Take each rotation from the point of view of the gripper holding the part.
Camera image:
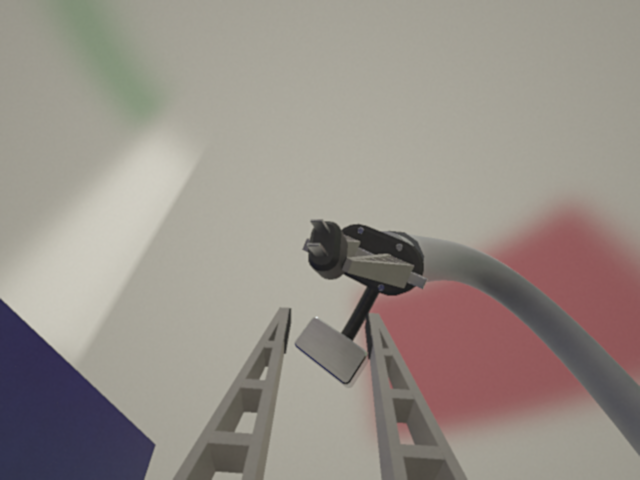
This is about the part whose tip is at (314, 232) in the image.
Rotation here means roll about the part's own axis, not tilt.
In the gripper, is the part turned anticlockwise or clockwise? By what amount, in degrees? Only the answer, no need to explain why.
clockwise, 25°

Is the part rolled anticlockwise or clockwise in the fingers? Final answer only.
clockwise
